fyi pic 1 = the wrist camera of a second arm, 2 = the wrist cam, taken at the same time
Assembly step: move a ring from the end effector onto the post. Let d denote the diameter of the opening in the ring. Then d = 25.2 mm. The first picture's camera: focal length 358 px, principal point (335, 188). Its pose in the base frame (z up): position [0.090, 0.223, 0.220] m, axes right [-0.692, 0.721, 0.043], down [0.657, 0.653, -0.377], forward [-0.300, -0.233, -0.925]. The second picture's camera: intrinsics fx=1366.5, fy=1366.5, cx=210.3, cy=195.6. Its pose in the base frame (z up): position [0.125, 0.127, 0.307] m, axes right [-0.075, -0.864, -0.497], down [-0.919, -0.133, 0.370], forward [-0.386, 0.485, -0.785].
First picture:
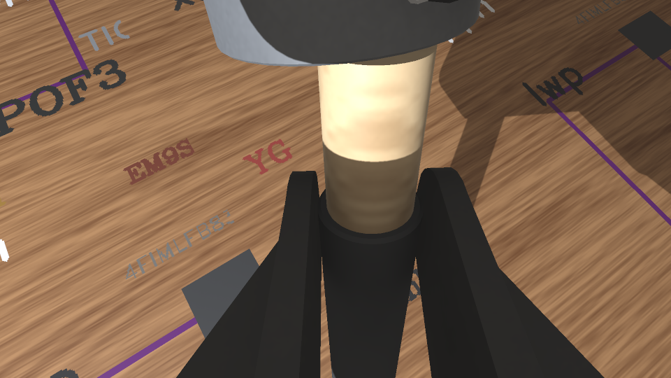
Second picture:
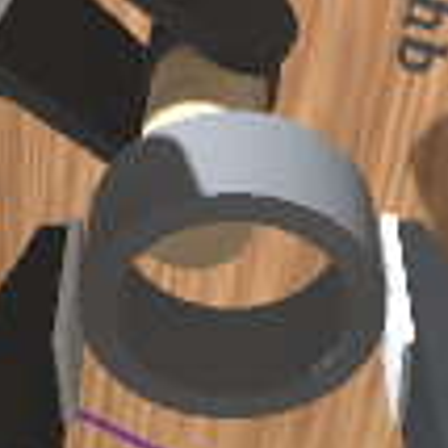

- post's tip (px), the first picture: (375, 43)
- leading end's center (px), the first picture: (344, 23)
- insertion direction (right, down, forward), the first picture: [0.03, 0.77, 0.63]
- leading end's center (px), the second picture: (231, 227)
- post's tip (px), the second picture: (189, 222)
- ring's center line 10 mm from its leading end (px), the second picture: (232, 286)
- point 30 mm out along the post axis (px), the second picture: (159, 423)
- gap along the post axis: 1.5 mm
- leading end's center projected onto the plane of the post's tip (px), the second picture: (232, 218)
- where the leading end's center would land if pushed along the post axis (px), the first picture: (344, 36)
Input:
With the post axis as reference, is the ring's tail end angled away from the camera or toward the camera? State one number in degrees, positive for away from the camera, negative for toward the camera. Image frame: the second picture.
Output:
-2
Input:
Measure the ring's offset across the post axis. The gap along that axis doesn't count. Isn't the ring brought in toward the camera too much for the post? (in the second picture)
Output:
Yes
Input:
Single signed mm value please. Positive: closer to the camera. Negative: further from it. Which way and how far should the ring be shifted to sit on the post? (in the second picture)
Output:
-1.6
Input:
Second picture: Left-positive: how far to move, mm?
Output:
4.9 mm
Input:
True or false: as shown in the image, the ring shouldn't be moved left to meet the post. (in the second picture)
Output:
False
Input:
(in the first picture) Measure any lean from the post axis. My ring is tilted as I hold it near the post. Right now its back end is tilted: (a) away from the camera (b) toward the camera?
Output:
a
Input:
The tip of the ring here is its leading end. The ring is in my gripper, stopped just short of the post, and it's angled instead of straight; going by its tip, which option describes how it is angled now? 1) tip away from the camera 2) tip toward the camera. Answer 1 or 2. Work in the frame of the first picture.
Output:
2
